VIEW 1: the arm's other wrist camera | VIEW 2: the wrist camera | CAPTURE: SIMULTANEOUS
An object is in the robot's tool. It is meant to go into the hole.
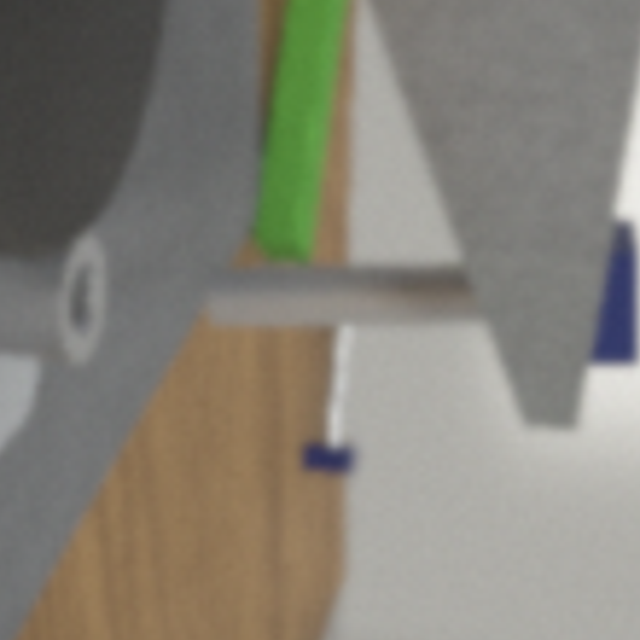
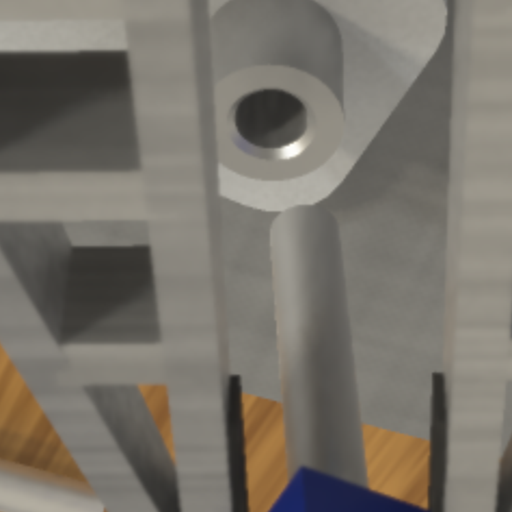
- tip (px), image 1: (214, 296)
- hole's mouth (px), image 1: (84, 299)
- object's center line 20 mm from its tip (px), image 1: (418, 294)
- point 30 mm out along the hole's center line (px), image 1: (388, 327)
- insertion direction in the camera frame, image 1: [-1.00, -0.08, 0.01]
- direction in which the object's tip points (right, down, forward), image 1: [-1.00, 0.02, 0.03]
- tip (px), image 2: (304, 233)
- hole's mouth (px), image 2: (271, 124)
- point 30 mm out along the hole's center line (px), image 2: (266, 380)
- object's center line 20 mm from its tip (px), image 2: (320, 397)
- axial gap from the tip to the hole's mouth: 1.24 cm
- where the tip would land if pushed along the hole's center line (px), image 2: (304, 135)
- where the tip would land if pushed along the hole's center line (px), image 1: (94, 285)

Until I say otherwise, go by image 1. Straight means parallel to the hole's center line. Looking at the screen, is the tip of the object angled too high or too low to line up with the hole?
Too low

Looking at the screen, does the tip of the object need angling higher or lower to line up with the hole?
Higher

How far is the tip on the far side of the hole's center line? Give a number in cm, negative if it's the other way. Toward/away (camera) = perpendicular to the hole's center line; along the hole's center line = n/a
0.28

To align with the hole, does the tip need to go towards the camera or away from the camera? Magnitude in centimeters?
0.28 cm towards

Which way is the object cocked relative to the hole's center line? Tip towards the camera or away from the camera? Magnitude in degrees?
1 deg away

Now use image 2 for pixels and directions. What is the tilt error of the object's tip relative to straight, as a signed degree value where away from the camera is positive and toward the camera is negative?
+5°

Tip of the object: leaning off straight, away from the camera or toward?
Away

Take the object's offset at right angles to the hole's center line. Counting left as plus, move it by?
2.9 mm

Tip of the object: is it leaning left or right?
Left.

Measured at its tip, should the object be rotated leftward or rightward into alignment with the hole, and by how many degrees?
Rightward, 3°
